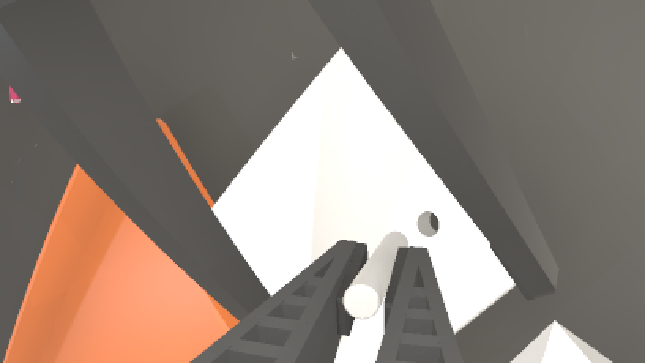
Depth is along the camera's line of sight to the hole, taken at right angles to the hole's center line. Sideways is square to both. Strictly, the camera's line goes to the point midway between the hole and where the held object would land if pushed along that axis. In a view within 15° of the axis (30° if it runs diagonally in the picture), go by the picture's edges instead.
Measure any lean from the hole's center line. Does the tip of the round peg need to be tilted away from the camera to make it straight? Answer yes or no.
no
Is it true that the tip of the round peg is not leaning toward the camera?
Yes
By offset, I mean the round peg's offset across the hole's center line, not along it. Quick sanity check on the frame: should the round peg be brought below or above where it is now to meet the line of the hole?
Above
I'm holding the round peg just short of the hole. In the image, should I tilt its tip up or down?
Down
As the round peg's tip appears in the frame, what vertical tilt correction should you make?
Tip tilted down
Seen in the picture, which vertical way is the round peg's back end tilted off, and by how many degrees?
Down, 9°
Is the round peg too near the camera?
No
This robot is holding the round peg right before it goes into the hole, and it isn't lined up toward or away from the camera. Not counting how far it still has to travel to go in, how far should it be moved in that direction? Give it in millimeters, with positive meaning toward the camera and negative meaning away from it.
+1.8 mm
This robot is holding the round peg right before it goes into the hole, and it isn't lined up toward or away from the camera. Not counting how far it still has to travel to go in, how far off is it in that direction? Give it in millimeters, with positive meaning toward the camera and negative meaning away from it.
-1.8 mm
